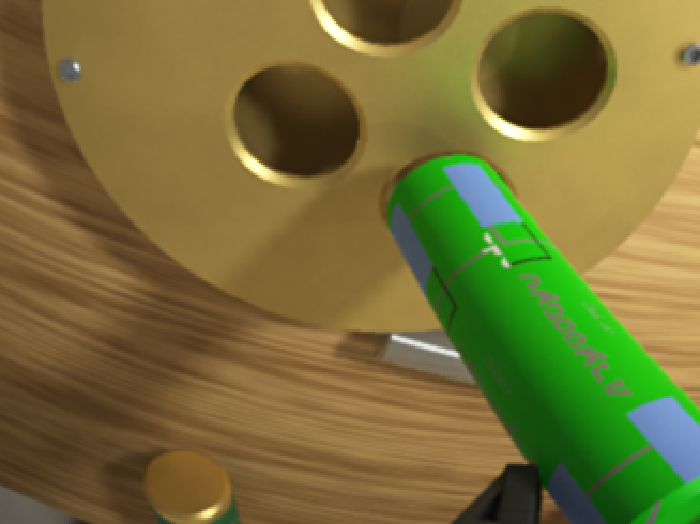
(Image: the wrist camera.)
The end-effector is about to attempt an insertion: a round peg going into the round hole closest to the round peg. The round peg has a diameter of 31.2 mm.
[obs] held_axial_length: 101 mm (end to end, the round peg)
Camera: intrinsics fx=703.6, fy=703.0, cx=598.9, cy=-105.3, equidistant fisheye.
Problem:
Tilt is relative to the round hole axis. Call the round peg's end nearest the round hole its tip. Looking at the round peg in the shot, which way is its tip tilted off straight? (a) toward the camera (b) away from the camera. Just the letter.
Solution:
a

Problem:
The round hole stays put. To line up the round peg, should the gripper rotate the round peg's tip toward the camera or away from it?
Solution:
Rotate the tip 6° away from the camera.

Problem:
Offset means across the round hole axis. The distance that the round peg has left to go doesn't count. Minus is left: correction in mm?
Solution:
1.6 mm

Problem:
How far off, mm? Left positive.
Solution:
1.6 mm

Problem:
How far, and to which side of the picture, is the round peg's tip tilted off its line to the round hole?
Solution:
18° to the left

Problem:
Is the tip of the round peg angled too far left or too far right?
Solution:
Too far left

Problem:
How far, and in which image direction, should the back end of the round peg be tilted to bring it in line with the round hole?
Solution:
18° to the left

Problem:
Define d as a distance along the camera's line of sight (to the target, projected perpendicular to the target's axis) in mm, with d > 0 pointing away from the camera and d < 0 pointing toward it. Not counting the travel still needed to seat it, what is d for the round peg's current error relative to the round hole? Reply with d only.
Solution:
-11.1

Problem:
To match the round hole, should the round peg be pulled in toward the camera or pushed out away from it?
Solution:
Pushed out

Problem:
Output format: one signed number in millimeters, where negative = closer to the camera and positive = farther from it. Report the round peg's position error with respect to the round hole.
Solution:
-11.1
